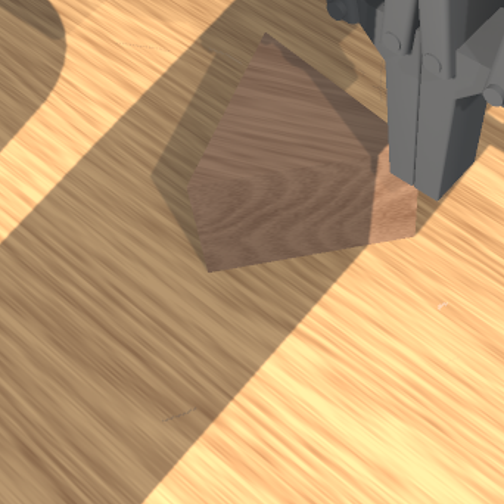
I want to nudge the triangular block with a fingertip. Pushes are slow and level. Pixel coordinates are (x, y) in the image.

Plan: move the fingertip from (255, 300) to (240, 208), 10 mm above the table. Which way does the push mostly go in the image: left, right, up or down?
up

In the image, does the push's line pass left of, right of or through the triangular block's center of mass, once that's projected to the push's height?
Left of it

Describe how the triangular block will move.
It slides, and turns clockwise by about 40° (seen from above).
